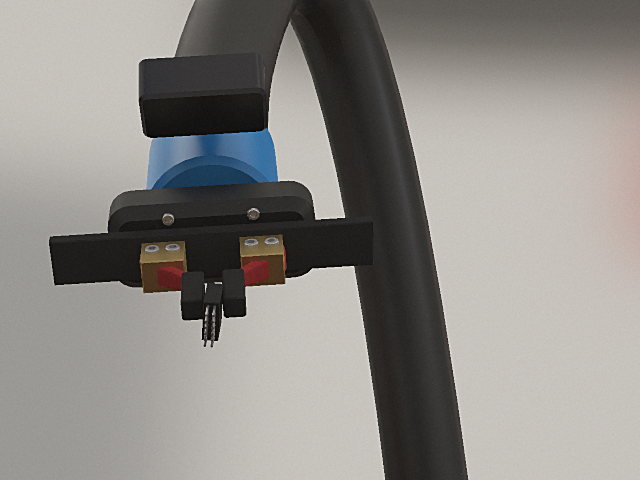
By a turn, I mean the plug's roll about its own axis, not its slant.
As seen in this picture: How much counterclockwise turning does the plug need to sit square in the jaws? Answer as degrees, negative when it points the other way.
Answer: 6

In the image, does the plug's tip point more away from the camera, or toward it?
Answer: toward
